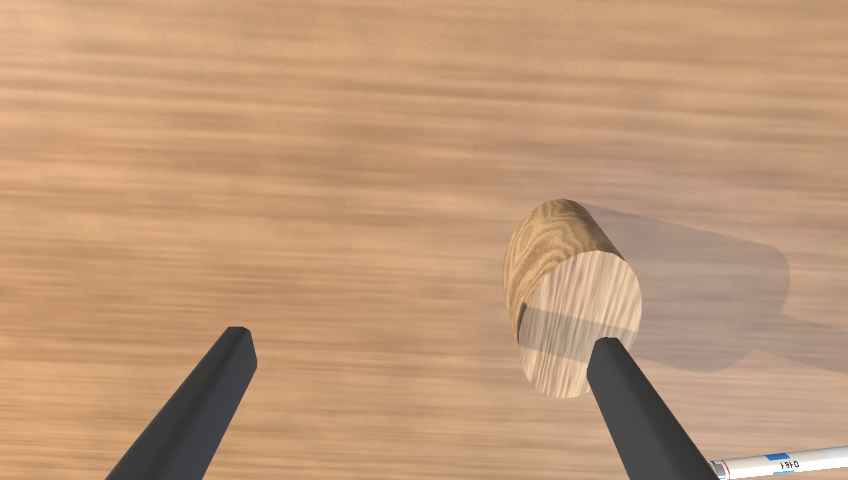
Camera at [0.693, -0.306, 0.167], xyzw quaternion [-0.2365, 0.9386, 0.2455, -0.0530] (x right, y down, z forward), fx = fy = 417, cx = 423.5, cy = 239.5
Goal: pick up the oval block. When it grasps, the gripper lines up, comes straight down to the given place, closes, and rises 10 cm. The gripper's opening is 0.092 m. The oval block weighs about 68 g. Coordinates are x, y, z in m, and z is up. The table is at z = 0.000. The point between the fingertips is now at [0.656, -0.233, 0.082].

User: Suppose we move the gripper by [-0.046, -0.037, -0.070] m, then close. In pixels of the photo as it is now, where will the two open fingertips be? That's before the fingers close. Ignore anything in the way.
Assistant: [454, 204] and [681, 211]

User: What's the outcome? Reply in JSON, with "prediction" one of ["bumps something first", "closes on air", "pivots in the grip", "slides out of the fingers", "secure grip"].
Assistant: {"prediction": "slides out of the fingers"}

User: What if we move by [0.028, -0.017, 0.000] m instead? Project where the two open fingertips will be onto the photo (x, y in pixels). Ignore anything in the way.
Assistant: [164, 258] and [545, 269]

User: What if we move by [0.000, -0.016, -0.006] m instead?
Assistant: [279, 292] and [622, 302]
